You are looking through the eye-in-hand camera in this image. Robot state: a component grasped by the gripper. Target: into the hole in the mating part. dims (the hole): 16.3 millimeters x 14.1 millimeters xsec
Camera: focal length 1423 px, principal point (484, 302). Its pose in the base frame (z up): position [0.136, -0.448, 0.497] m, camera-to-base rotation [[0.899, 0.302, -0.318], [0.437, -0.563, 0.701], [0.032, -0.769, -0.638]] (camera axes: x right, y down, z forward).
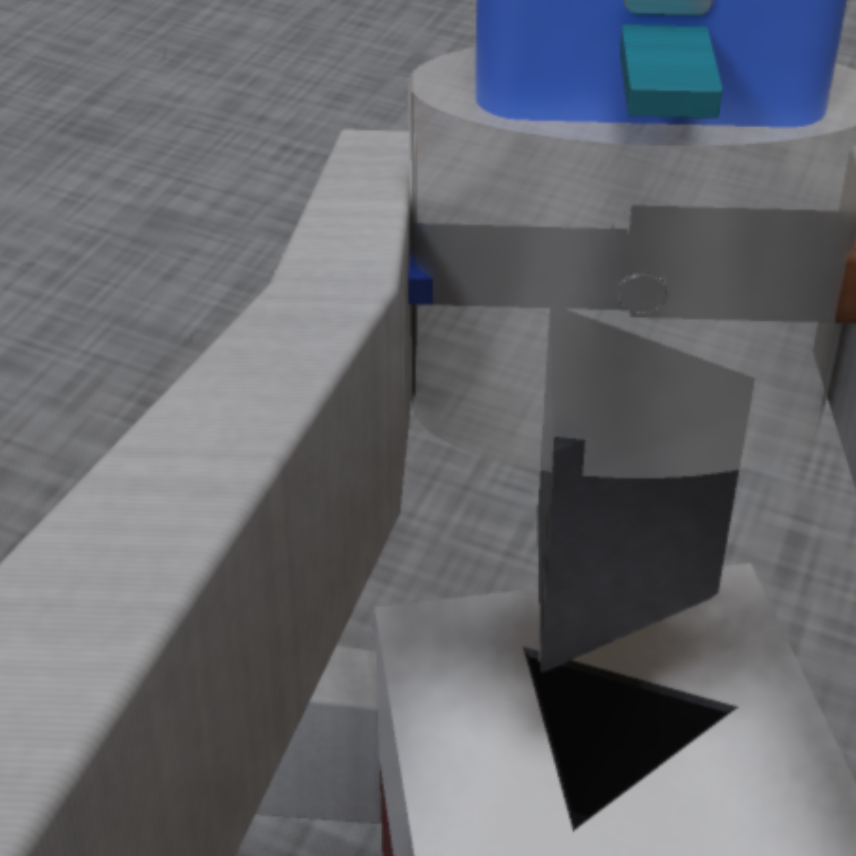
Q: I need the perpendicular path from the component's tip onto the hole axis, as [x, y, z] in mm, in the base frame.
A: [2.5, -1.7, 0.3]
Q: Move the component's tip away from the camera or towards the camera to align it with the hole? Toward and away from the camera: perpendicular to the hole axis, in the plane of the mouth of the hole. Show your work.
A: Leading end at (598, 595), hole at (611, 724)
Gap along the axis ≈ 11.1 mm
Pushed straight in, it lands at (589, 697)
Its miss has a component of 24.0 px away from the camera
Scale that way ≈ 10.05 px/mm
Offset = 24.0 / 10.05 = 2.4 mm
=> Towards
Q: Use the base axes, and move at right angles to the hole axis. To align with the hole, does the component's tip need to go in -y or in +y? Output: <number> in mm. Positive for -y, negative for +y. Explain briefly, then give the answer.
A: Move right ≈ 1.9 mm, along [0.95, 0.30, 0.03]
Move away from the camera ≈ -2.4 mm, along [-0.30, 0.95, -0.11]
y: 1.9 × 0.3 + -2.4 × 0.95 = -1.7 mm
=> 1.7
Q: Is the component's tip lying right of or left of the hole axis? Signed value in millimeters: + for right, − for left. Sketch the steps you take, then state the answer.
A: Leading end at (598, 595), hole at (611, 724)
Gap along the axis ≈ 11.1 mm
Pushed straight in, it lands at (589, 697)
Its miss has a component of 24.9 px left
Scale that way ≈ 12.9 px/mm
Offset = 24.9 / 12.9 = 1.9 mm
=> -1.9
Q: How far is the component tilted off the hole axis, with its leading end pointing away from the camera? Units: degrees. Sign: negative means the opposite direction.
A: 3
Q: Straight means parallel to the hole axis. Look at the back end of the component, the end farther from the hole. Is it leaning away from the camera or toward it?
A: Toward it
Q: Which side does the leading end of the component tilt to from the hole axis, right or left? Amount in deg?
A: 0°
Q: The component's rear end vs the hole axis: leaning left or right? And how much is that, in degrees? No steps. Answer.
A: 0°
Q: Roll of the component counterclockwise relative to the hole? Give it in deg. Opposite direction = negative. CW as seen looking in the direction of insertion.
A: -11
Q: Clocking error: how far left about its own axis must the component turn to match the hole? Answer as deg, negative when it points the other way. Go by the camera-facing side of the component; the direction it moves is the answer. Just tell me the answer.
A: -11
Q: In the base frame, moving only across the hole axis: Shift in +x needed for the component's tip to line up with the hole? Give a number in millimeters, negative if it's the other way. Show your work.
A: Move right ≈ 1.9 mm, along [0.95, 0.30, 0.03]
Move away from the camera ≈ -2.4 mm, along [-0.30, 0.95, -0.11]
x: 1.9 × 0.95 + -2.4 × -0.3 = 2.5 mm
=> 2.5
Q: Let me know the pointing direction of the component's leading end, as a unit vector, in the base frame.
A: [0.04, -0.05, -1.00]
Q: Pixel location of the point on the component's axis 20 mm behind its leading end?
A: (618, 387)
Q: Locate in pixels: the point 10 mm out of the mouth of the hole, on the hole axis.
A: (620, 632)
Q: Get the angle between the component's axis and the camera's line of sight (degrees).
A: 43
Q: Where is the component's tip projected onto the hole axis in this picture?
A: (621, 621)
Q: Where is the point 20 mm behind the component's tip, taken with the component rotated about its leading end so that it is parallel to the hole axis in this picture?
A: (617, 379)
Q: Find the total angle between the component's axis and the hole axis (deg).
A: 3
